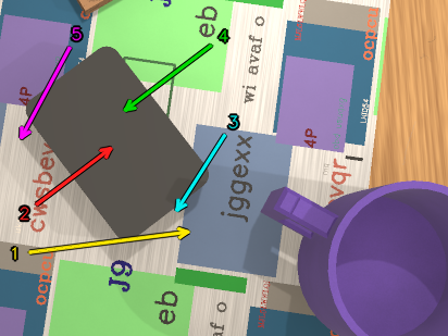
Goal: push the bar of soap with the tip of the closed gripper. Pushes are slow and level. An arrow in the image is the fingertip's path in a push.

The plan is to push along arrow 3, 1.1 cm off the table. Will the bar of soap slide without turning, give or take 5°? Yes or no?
No
